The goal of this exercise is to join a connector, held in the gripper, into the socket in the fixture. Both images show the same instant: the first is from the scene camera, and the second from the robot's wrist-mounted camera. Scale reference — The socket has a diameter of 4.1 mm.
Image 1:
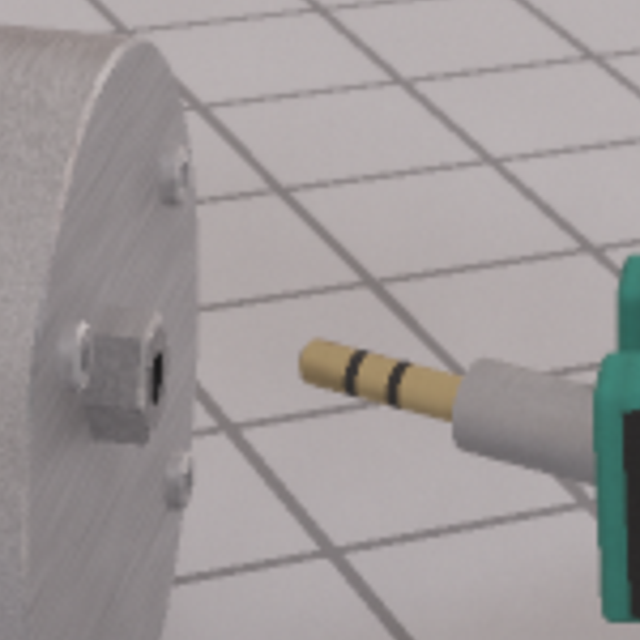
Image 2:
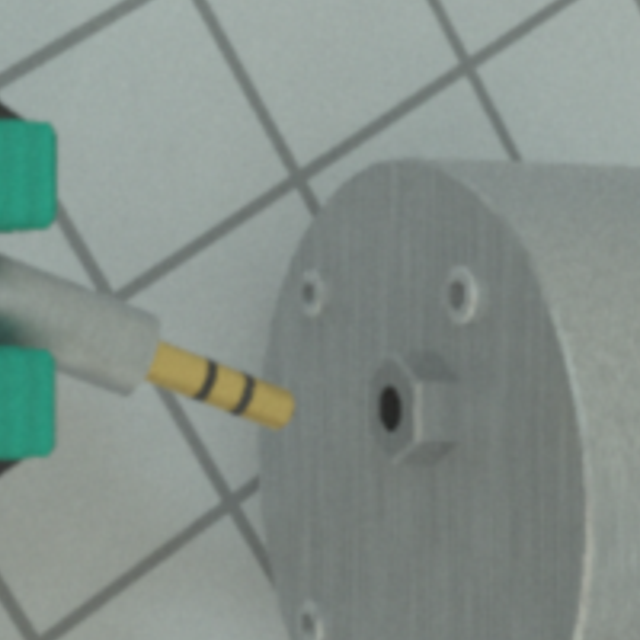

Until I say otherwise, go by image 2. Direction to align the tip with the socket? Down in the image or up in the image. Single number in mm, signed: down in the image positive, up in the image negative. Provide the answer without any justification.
0.0
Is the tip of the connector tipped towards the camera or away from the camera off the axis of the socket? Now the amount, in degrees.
away, 3°
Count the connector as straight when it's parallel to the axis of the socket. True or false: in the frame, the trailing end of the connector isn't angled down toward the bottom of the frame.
True
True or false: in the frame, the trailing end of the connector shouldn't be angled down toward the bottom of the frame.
False
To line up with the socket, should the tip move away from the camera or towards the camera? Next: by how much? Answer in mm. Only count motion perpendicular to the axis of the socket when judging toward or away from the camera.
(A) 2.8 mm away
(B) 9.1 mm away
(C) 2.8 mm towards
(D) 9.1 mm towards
A
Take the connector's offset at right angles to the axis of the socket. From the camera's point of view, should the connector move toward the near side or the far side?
Toward the far side.
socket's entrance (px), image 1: (156, 378)
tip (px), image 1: (306, 359)
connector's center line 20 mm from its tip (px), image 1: (548, 423)
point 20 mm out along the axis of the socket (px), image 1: (422, 403)
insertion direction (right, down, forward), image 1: [-0.99, -0.10, 0.06]
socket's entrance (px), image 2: (390, 408)
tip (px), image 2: (287, 412)
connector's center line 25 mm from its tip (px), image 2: (12, 306)
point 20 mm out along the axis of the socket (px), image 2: (176, 414)
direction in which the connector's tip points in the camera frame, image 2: [0.87, 0.36, 0.34]
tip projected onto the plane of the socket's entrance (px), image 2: (407, 408)
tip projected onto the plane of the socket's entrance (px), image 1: (154, 345)
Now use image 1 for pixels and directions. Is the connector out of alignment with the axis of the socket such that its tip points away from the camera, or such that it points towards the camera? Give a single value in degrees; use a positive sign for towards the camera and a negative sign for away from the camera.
-19
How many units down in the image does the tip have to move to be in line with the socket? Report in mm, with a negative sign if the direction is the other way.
+2.4
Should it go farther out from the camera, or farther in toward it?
Farther out from the camera, 1.5 mm.
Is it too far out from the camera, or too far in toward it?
Too far in toward the camera, 1.5 mm.
